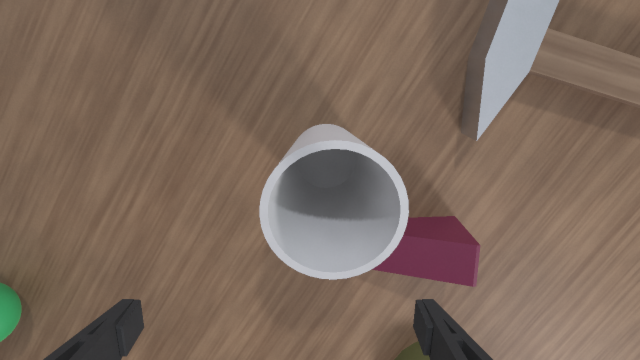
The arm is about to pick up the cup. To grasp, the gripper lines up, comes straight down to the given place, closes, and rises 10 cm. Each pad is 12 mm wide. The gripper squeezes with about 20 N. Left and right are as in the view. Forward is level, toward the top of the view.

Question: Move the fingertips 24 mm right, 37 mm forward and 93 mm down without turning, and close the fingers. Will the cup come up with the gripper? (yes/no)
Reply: yes
